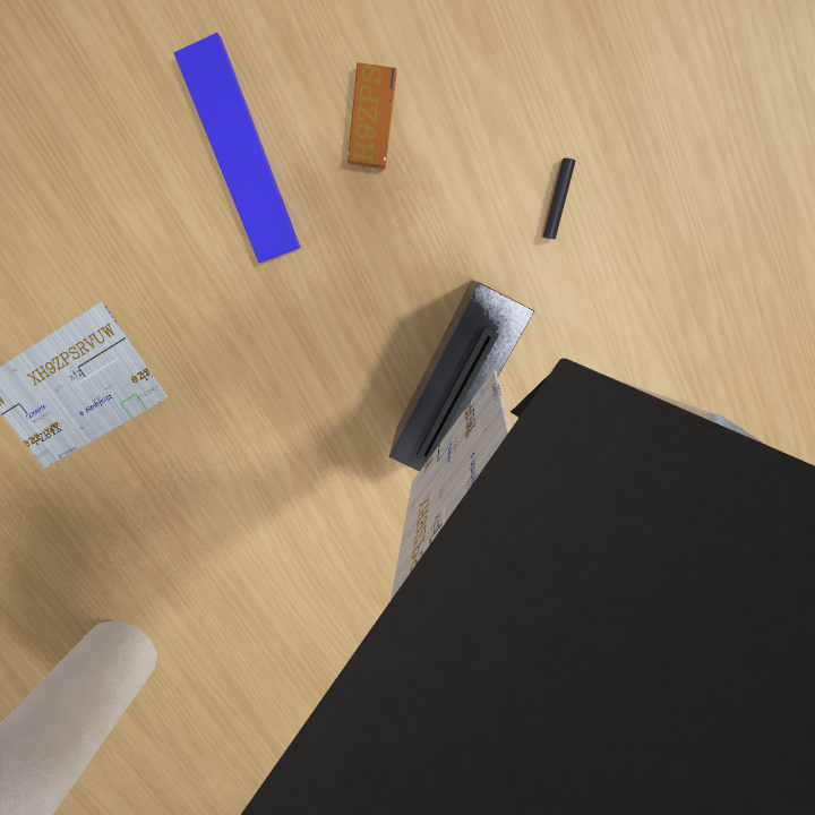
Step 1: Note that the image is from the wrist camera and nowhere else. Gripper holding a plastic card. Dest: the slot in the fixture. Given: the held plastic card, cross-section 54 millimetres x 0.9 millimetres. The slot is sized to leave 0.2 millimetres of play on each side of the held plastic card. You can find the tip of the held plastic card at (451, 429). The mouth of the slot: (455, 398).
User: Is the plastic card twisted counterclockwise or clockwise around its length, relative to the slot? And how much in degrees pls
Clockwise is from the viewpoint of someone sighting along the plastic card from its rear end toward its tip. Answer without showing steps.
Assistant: clockwise, 6 degrees
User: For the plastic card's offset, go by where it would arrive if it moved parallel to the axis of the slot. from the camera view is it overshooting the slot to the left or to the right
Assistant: to the left
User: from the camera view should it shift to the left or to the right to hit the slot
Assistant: to the right
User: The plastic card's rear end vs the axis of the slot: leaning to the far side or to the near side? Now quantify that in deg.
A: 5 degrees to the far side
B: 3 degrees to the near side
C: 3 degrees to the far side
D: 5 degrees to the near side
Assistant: A
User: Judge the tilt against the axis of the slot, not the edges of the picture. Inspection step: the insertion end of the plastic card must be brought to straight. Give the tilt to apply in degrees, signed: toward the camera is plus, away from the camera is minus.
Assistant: -5°
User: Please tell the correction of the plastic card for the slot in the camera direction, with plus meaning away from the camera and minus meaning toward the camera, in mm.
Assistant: -6.7 mm
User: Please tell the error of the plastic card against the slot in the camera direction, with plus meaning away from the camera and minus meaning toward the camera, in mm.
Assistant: +6.7 mm
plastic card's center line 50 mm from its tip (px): (448, 509)
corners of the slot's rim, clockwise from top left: (486, 337), (490, 339), (427, 455), (424, 453)
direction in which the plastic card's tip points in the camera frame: [0.10, -0.38, 0.92]
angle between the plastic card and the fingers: 10 degrees
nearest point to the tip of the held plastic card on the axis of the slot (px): (457, 411)
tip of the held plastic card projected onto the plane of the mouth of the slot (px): (450, 415)
